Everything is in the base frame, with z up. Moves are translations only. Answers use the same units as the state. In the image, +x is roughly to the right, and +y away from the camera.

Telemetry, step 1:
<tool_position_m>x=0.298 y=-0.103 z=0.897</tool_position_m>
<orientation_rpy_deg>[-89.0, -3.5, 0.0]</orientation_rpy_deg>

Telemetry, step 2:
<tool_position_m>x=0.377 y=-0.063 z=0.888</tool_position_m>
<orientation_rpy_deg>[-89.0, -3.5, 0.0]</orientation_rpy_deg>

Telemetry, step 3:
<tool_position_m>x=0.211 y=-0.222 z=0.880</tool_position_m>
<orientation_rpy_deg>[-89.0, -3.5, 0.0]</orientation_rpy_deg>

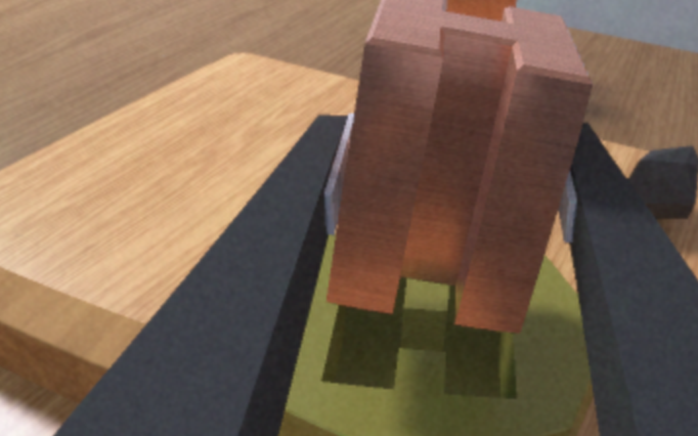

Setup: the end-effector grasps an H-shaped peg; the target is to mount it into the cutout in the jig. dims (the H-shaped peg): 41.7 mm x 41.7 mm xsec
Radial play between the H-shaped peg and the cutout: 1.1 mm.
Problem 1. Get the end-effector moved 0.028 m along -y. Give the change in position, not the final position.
x=0.000 y=-0.028 z=0.000

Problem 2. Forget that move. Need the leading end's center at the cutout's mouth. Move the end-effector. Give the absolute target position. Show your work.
Now at x=0.211 y=-0.222 z=0.880
Move by x=0.001 y=-0.002 z=-0.018
x: 0.211 + 0.001 = 0.212
y: -0.222 - 0.002 = -0.224
z: 0.880 - 0.018 = 0.862
Answer: x=0.212 y=-0.224 z=0.862

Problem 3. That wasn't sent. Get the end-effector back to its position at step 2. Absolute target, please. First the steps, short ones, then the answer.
Now at x=0.211 y=-0.222 z=0.880
Move by x=0.166 y=0.159 z=0.008
x: 0.211 + 0.166 = 0.377
y: -0.222 + 0.159 = -0.063
z: 0.880 + 0.008 = 0.888
Answer: x=0.377 y=-0.063 z=0.888
